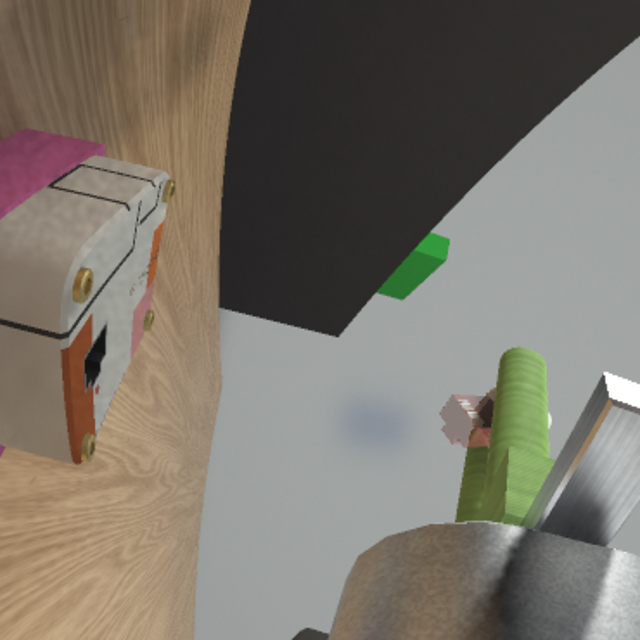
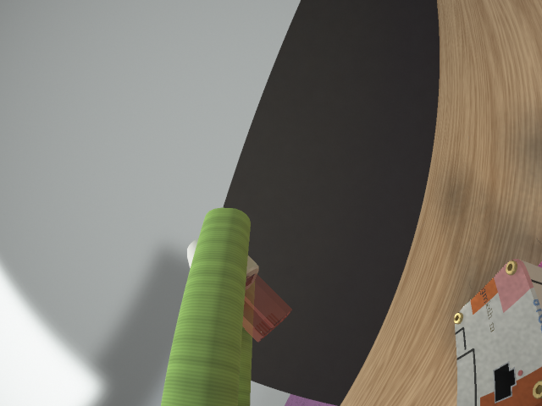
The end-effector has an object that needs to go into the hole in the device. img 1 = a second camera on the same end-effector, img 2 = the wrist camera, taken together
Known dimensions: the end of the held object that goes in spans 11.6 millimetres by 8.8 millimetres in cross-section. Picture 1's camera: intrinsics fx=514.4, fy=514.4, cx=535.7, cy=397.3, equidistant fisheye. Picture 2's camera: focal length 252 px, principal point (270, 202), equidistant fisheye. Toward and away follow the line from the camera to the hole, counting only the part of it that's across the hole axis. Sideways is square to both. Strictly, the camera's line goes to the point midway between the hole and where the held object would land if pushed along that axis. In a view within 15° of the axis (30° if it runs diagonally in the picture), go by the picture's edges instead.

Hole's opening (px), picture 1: (95, 356)
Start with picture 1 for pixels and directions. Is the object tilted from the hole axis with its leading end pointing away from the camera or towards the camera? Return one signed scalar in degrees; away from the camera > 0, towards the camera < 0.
-25
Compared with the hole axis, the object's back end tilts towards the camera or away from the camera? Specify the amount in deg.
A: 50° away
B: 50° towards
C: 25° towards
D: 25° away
D
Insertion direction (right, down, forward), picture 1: [-0.83, -0.20, -0.52]
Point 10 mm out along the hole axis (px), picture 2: (485, 382)
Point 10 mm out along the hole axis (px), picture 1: (138, 366)
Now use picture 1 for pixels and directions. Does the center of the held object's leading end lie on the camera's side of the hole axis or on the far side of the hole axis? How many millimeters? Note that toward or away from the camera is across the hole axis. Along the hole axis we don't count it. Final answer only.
Far side, 4 mm
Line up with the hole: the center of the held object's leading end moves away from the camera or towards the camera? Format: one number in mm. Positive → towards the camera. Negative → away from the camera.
4
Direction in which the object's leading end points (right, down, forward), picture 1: [-0.55, -0.03, -0.83]
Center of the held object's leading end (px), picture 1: (457, 420)
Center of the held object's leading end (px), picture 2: (275, 326)
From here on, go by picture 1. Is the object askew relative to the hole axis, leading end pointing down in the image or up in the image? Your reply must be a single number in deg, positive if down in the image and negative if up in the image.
8
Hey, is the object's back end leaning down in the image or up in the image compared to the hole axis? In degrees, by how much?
Up, 8°
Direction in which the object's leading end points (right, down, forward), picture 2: [0.69, 0.61, -0.39]
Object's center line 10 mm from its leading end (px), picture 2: (250, 301)
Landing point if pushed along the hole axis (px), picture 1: (103, 342)
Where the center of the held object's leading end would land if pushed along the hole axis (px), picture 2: (501, 370)
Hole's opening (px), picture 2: (502, 382)
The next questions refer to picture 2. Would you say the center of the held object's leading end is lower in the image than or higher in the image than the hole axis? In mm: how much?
Higher, 5 mm
